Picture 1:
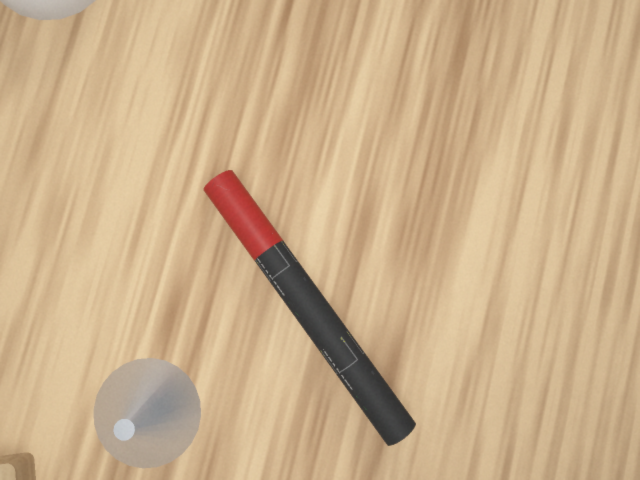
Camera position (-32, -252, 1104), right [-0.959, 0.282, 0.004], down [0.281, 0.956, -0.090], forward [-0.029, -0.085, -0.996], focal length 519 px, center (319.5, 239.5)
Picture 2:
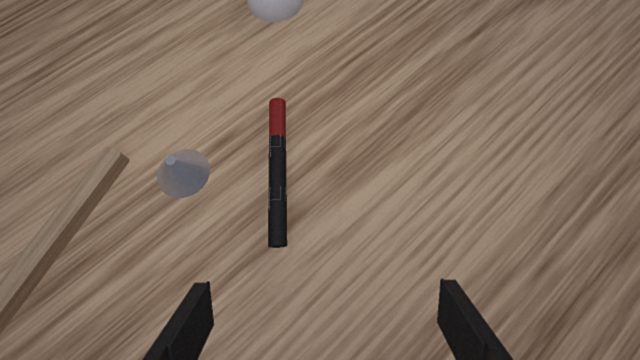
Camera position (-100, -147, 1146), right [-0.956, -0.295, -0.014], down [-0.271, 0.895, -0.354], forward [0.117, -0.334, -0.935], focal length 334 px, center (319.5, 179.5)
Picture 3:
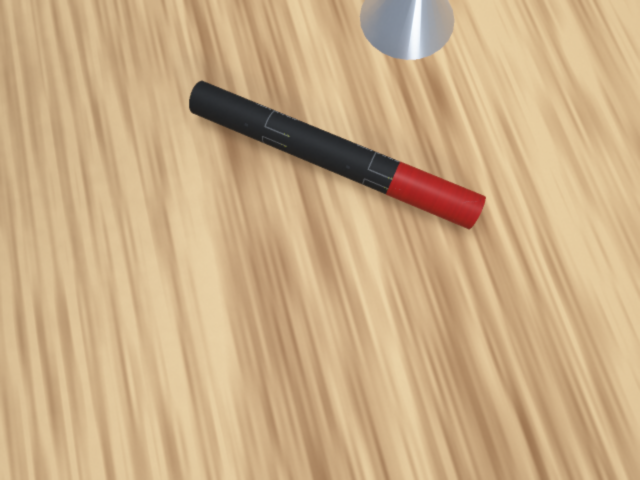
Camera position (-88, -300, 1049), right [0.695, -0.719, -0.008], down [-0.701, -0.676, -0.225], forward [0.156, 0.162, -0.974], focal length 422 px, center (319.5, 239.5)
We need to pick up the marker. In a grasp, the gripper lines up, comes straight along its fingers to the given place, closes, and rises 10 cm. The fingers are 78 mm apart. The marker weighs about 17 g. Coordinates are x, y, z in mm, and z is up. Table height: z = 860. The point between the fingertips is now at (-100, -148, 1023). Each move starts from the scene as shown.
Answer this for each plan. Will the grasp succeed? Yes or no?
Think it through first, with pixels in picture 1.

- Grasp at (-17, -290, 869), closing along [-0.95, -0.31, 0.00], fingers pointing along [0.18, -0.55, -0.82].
Open fingertips: (190, 265) and (332, 169)
Their height above the table: 9 mm
Way in: clear.
The fingers overlap it by 14 mm from their tips.
Width at the pads: 16 mm
Once gripped, the pads press on it head-on.
Weight: about 17 g
Center of mass: (307, 303)
The pads can hold that.
Answer: Yes

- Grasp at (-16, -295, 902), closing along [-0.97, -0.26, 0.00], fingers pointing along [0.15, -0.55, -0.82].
Open fingertips: (160, 243) and (331, 142)
Their height above the table: 42 mm
Way in: clear.
Between the pads: nothing. They close 25 mm short of it.
Answer: No
